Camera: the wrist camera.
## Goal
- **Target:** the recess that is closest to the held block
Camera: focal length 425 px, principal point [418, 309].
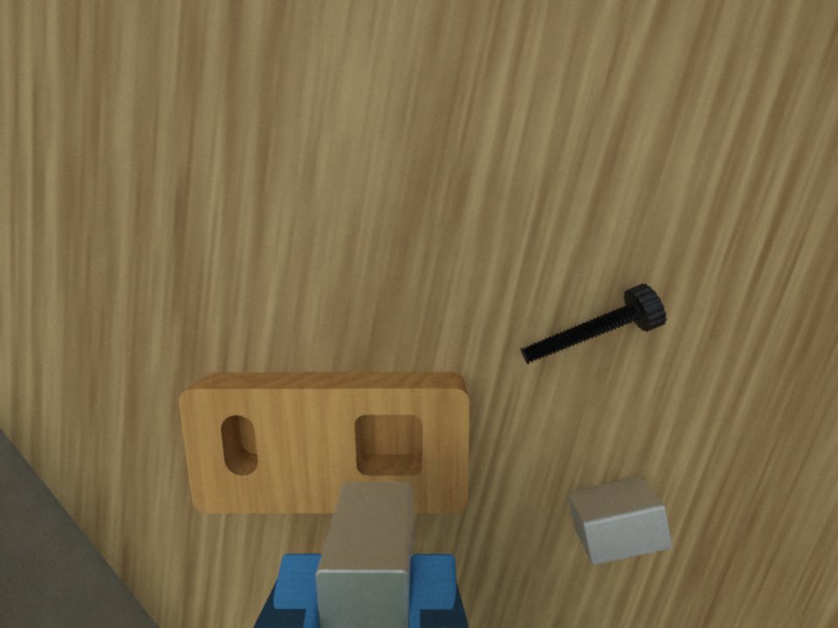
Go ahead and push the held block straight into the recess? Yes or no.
Yes. It's lined up and straight, so slide it straight in.
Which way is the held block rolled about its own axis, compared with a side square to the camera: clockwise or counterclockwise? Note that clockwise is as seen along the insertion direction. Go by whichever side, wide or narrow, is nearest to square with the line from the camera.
counterclockwise
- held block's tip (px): [378, 511]
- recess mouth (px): [389, 445]
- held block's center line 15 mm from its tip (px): [371, 559]
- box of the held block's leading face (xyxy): [342, 481, 413, 541]
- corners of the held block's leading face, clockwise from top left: [342, 481], [412, 481], [413, 541], [345, 541]
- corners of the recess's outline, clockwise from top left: [354, 414], [422, 414], [422, 475], [356, 475]
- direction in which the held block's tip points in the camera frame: [0.01, -0.22, 0.98]
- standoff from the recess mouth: 31.7 mm
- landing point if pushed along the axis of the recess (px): [388, 445]
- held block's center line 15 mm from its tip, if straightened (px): [371, 559]
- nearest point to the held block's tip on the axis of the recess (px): [378, 512]
